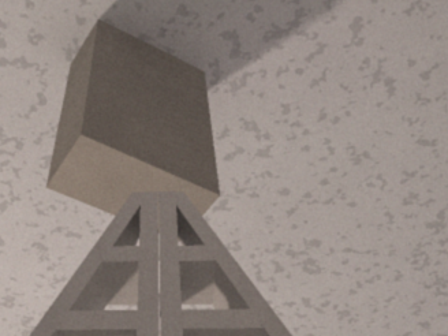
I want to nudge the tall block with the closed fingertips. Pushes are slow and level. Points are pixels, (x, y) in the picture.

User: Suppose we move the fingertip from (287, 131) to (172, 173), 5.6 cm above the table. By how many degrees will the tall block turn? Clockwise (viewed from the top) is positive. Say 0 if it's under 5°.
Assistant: 37

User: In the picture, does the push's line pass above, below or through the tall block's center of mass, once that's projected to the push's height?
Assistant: Below it

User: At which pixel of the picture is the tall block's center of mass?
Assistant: (135, 121)

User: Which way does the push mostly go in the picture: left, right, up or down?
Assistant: left
